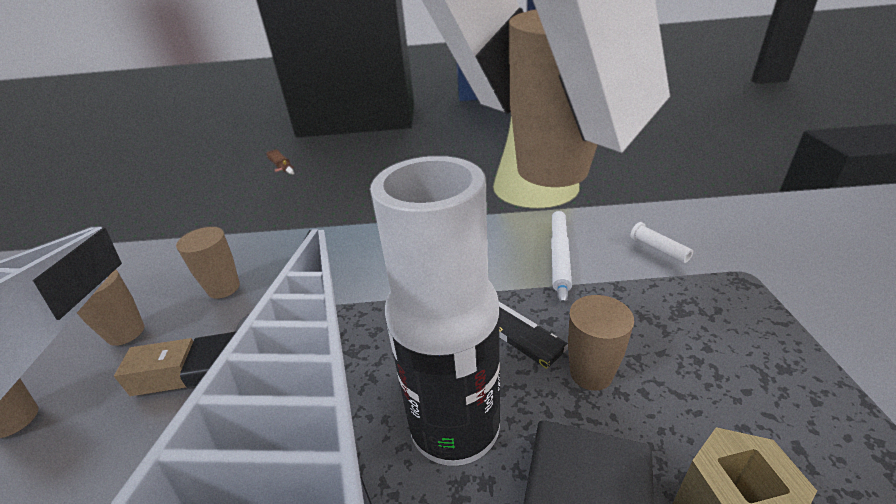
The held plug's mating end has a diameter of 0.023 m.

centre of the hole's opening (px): x=427, y=180
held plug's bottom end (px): x=552, y=169
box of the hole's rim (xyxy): [383, 160, 472, 202]
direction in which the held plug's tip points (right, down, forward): [0.06, 0.77, 0.63]
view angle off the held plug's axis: 61°

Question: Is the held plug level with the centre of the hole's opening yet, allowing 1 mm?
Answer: yes
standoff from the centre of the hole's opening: 0.9 mm
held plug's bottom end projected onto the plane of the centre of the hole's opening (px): x=552, y=172

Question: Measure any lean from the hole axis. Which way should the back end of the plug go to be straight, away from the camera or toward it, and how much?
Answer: Away from the camera, 3 degrees.

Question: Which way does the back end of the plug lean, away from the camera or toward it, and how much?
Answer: Toward the camera, 3 degrees.

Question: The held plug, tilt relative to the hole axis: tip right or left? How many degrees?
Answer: 1° left

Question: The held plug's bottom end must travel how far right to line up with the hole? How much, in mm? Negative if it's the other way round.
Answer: -32.7

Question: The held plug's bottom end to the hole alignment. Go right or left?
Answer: left
